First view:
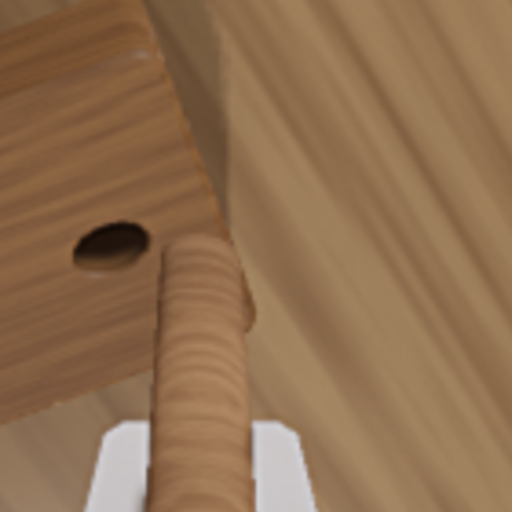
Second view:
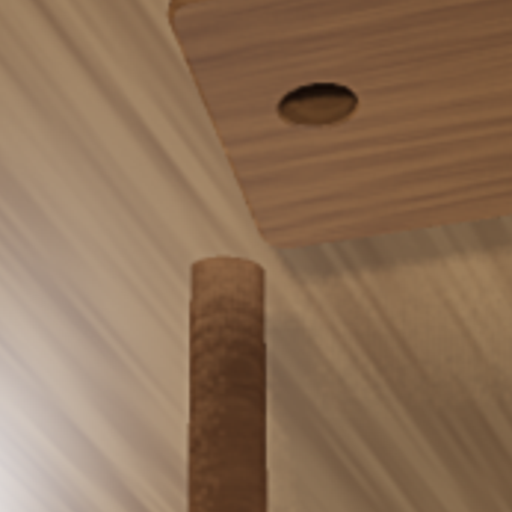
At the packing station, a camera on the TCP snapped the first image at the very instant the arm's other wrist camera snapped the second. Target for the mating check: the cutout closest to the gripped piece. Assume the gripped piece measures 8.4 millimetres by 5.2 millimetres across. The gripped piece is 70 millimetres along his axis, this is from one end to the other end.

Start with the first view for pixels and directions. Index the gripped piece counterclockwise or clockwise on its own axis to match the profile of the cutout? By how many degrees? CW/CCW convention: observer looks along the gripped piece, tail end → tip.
Counterclockwise, 27°
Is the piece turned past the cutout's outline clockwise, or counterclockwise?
clockwise
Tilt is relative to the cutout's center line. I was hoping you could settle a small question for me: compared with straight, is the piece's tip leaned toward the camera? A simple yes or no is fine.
No
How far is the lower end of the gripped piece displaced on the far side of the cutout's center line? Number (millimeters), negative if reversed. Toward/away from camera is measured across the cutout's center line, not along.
-5.9
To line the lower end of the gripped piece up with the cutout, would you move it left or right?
Left
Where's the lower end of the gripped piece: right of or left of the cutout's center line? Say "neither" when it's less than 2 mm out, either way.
Right
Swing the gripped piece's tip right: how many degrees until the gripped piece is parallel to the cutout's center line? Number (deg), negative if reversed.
-5
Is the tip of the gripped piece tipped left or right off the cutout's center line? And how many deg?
Right, 5°
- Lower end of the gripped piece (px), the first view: [200, 258]
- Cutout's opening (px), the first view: [110, 249]
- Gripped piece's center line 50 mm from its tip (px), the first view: [200, 440]
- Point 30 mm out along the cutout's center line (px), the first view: [138, 375]
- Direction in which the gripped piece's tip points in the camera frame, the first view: [0.00, -0.30, 0.95]
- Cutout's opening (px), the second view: [318, 106]
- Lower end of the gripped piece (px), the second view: [227, 270]
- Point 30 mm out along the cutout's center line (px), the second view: [289, 297]
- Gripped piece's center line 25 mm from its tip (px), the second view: [227, 465]
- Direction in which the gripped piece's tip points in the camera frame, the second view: [0.00, -0.91, 0.42]
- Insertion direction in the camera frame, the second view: [0.13, -0.82, 0.55]
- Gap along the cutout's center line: 19.6 mm
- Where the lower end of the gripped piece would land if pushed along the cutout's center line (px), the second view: [249, 152]
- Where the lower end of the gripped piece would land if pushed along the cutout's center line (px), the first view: [178, 184]
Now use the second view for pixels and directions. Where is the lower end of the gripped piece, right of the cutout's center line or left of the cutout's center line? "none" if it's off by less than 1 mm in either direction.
Left
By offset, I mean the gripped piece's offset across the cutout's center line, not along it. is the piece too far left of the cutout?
yes
